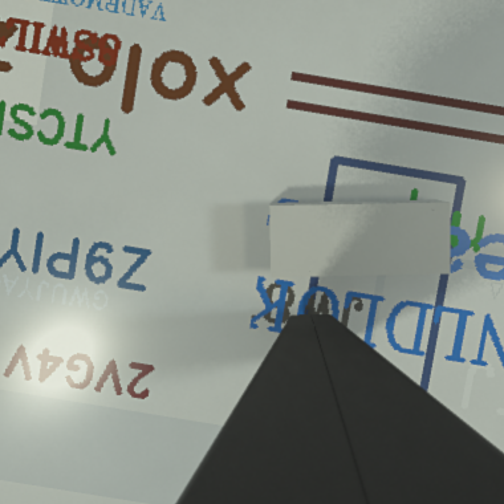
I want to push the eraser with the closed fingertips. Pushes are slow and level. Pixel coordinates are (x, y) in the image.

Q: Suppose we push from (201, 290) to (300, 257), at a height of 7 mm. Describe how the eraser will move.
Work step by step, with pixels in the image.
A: In the image, it goes mostly right.
The center of mass is at (356, 237).
The push's line passes through the center of mass.
Pushing right, through the center of mass, slides it with almost no turn.
Answer: It slides along with almost no turn.
